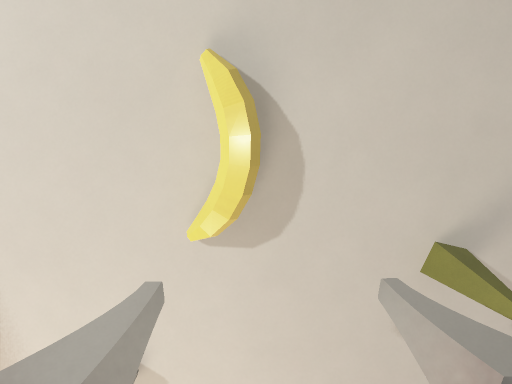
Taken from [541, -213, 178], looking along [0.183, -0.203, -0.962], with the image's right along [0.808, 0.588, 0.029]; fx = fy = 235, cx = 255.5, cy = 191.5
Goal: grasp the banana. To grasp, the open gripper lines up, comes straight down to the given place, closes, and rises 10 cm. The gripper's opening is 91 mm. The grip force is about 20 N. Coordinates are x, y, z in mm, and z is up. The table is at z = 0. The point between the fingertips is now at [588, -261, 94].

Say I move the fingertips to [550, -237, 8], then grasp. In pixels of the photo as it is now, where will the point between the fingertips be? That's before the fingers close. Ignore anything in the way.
[238, 160]

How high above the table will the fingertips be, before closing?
8 mm

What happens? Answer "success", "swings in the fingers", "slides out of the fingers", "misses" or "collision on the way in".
success

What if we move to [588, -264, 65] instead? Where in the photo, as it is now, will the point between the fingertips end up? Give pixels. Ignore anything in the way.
[264, 257]

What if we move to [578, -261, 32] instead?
[251, 219]
